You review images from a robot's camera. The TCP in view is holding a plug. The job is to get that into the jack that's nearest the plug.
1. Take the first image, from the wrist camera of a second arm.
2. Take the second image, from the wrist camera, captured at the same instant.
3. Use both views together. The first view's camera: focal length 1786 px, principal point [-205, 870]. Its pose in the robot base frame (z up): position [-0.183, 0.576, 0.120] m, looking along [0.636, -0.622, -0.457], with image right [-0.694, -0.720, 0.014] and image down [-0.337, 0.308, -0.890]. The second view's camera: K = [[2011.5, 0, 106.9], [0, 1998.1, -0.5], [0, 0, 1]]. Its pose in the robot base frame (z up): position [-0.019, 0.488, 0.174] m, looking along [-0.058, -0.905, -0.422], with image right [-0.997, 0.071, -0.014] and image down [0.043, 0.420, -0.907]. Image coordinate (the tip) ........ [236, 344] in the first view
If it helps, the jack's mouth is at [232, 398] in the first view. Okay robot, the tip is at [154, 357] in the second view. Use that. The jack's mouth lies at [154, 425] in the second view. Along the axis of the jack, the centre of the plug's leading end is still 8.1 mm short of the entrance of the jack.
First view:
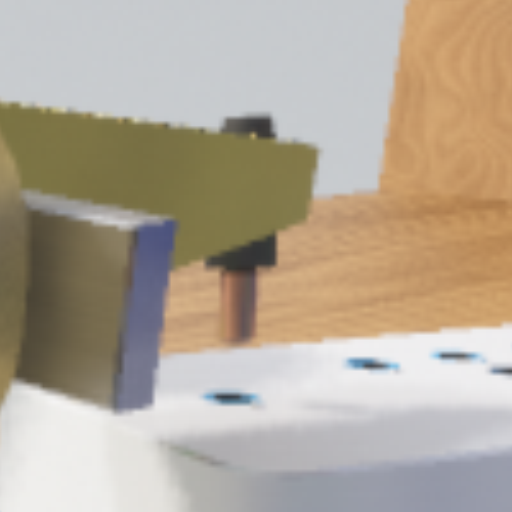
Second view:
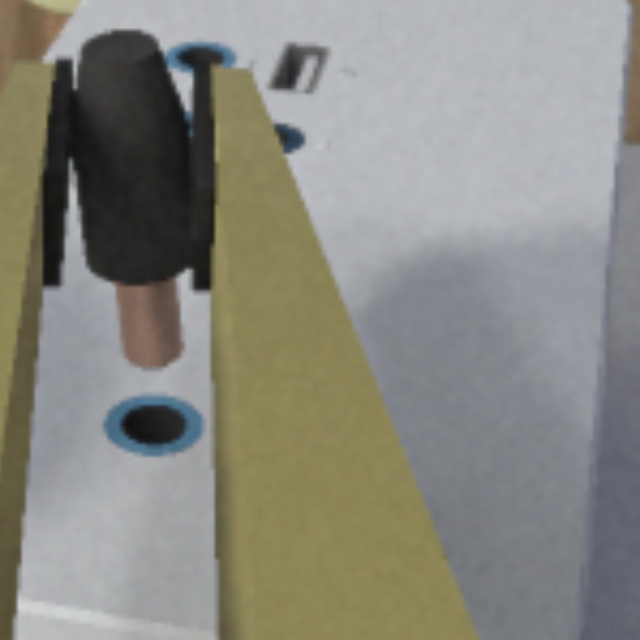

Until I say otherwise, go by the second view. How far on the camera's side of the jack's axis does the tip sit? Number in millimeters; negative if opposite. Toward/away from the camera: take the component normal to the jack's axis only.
1
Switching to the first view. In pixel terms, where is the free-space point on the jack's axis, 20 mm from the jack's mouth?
[249, 260]
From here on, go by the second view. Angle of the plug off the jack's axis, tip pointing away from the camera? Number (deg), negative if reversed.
0
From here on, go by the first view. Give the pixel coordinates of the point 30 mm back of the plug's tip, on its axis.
[247, 126]
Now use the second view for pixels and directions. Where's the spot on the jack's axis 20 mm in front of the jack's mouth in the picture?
[153, 239]
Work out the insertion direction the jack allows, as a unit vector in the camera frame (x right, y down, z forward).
[0.01, 0.91, 0.42]
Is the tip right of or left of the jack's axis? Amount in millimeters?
0 mm
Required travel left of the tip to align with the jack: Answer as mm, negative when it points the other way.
0
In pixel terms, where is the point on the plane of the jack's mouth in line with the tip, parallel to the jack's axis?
[154, 430]
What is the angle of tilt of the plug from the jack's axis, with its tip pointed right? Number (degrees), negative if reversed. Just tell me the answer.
5
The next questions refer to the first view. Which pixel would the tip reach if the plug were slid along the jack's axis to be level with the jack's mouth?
[229, 399]
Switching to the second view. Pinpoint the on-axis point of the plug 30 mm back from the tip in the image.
[120, 60]
